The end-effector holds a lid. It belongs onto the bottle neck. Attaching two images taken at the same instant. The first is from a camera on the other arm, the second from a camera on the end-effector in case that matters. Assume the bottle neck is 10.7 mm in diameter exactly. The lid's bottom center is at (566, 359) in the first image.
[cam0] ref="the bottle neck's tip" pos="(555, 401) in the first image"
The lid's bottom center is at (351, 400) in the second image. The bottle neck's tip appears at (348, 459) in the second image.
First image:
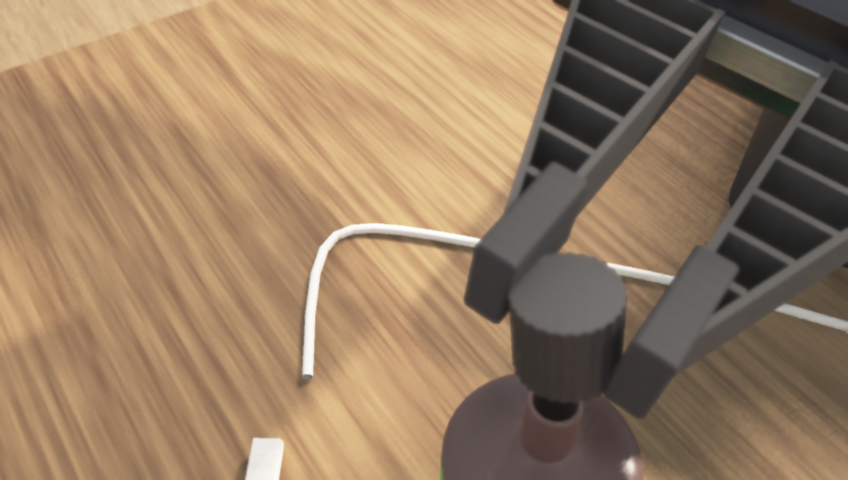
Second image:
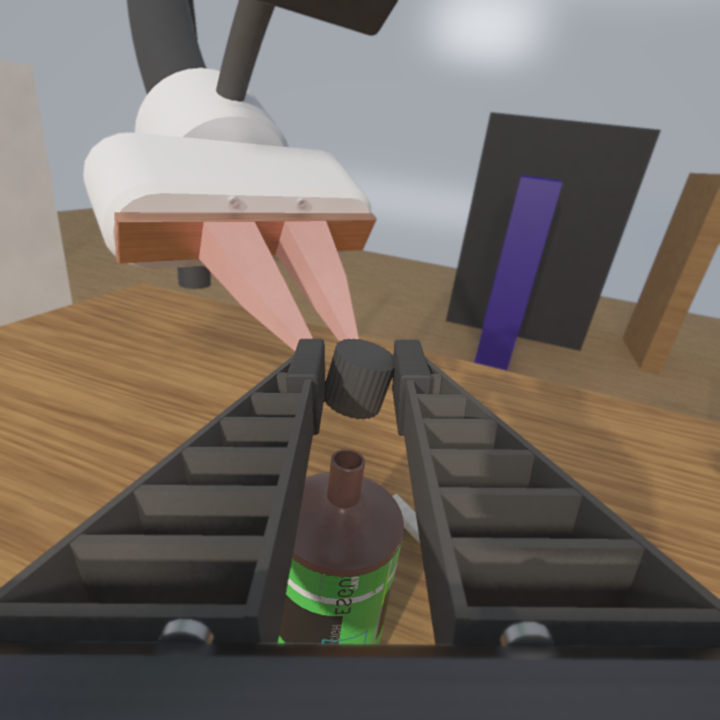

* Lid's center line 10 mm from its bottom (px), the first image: (566, 318)
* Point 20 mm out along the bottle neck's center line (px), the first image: (570, 340)
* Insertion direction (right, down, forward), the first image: [0.00, 0.67, 0.74]
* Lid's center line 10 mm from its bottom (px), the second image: (360, 372)
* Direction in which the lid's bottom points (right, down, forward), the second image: [-0.28, 0.85, 0.44]
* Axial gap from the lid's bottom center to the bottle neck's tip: 19.1 mm
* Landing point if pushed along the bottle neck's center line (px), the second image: (344, 452)
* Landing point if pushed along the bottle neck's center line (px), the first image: (552, 416)
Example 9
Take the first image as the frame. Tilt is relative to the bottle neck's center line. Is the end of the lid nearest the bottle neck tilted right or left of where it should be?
right
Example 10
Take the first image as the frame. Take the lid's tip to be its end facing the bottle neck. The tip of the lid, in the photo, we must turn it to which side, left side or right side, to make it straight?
left
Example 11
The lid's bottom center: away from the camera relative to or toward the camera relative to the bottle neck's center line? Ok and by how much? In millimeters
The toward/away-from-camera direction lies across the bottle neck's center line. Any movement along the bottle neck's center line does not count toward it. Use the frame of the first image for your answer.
3.5 mm toward
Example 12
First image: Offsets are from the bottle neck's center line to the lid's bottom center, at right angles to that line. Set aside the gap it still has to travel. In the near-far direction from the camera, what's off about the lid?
It's too near the camera.
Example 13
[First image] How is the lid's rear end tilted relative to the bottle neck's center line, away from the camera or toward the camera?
Away
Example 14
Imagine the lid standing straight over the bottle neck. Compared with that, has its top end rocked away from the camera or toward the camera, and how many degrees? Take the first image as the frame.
Away from the camera, 5 degrees.
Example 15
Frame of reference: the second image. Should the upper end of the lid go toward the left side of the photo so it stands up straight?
Yes
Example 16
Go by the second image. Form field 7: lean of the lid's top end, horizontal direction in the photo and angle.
Right, 9°
